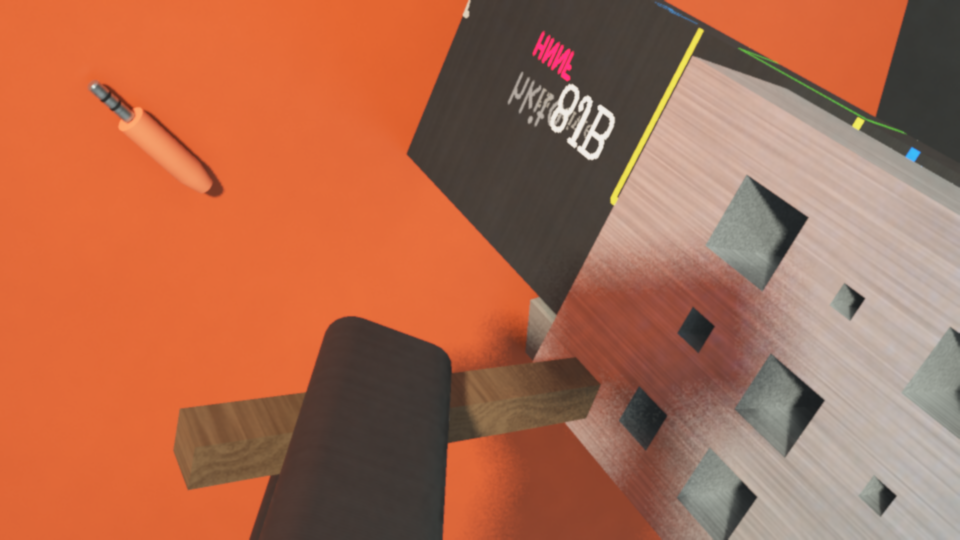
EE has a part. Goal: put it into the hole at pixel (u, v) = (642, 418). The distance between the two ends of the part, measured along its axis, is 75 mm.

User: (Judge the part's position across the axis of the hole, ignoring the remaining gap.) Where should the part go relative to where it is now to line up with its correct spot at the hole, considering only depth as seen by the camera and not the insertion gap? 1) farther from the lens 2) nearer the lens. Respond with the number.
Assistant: 2

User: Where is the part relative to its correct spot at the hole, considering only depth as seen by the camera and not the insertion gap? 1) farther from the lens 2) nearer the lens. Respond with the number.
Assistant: 1

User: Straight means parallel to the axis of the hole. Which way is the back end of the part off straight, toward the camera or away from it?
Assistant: Away from the camera, by 6°.

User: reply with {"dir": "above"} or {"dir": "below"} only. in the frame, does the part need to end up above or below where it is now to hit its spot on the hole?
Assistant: {"dir": "below"}

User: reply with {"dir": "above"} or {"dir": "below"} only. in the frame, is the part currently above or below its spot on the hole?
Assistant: {"dir": "above"}

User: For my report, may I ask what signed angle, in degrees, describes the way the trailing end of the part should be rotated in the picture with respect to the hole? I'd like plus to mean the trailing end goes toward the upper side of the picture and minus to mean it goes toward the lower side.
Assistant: +6°

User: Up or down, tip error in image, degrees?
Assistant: Up 6°

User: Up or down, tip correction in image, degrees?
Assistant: Down 6°
